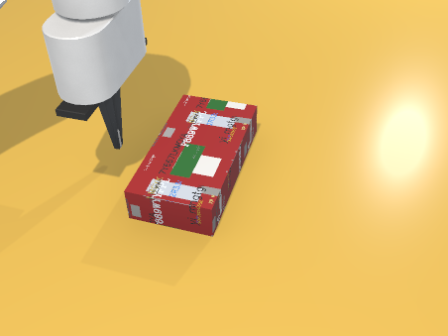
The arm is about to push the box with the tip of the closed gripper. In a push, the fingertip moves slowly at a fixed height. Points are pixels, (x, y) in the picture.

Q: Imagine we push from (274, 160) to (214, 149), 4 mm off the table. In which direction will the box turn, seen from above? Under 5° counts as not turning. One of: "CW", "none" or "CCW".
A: CCW
